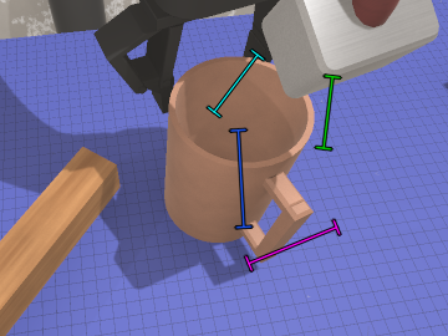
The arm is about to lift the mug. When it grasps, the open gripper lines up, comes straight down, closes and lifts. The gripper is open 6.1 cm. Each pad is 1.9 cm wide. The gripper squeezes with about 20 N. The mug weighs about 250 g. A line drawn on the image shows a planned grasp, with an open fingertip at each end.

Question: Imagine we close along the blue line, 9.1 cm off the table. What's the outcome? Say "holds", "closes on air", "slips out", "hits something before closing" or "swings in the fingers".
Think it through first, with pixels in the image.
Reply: Open fingertips: (243, 227) and (238, 130)
Way in: clear.
The fingers overlap it by 1.0 cm from their tips.
Width at the pads: 0.4 cm
Once gripped, the pads press on it about 10° from head-on.
Weight: about 250 g
Center of mass: (228, 172), 3.3 cm horizontally from the middle of where it's gripped
The pads can hold that.
Answer: holds
